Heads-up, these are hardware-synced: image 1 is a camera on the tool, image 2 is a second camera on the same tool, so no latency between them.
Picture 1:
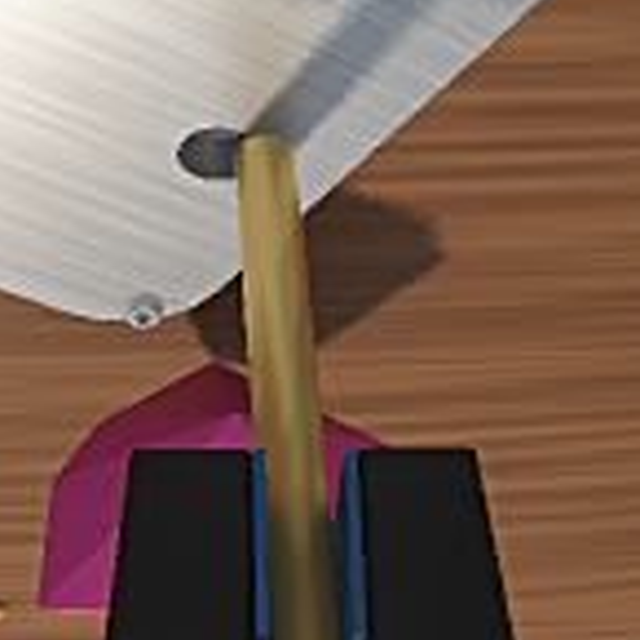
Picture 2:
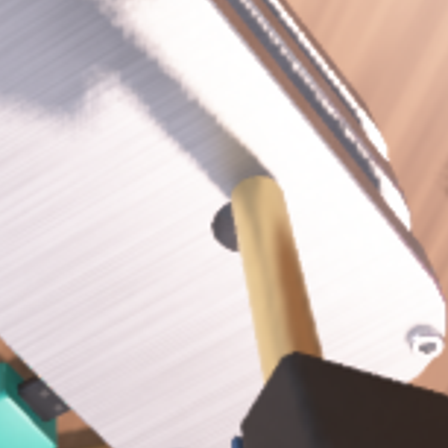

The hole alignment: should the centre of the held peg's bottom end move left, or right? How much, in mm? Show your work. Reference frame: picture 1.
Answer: Leading end at (263, 150), hole at (218, 154)
Gap along the axis ≈ 0.3 mm
Pushed straight in, it lands at (263, 148)
Its miss has a component of 45.5 px right
Scale that way ≈ 10.17 px/mm
Offset = 45.5 / 10.17 = 4.5 mm
=> 4.5 mm left
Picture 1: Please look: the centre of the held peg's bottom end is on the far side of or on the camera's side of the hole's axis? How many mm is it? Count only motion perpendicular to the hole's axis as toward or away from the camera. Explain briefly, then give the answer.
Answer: Picture 1: leading end at (263, 150), hole at (218, 154)
Picture 2: leading end at (256, 194), hole at (247, 224)
Let g be the gap along the axis, d the offset away from picture 1's camera, and s the offset to the right in picture 1
s ≈ 4.5 mm
In picture 1 it looks -0.4 mm out along the axis: 0.76 g + 0.65 d - 0.01 s = -0.4
In picture 2 it looks 1.7 mm across the axis (right is positive): 0.84 d + 0.54 s = 1.7
Solving: g = 0.3 mm, d = -0.9 mm
=> 0.9 mm to the camera's side
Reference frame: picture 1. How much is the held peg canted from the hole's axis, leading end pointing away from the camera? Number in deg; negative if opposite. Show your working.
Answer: If it were straight, the held peg would be seen about 50° from end-on
It's seen about 47° from end-on
Its tail end leans 50 - 47 = 3° towards the camera, so its leading end points away from the camera
=> 3
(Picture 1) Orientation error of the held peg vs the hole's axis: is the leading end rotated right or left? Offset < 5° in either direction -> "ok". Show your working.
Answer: Leading end at (263, 150)
50 mm back along its center line: (303, 614)
If it were straight, that would be at (276, 628)
The difference has a component of 26.4 px right
At about 12.48 px/mm, that's 26.4 / 12.48 = 2.1 mm
Its tail end leans asin(2.1 / 50) = 2° that way, so its leading end points left
=> ok
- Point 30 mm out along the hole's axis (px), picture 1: (220, 418)
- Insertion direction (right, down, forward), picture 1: [0.00, -0.82, 0.58]
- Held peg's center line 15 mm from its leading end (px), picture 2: (276, 288)
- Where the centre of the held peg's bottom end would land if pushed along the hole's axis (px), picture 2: (256, 192)
